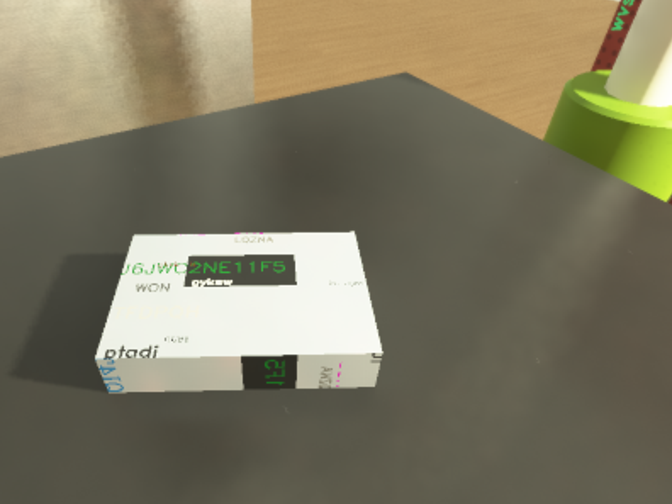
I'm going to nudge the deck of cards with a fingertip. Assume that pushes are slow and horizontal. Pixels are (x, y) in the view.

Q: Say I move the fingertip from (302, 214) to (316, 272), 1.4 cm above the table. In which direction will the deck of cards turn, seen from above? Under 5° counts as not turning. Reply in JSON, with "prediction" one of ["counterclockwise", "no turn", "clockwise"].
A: {"prediction": "clockwise"}
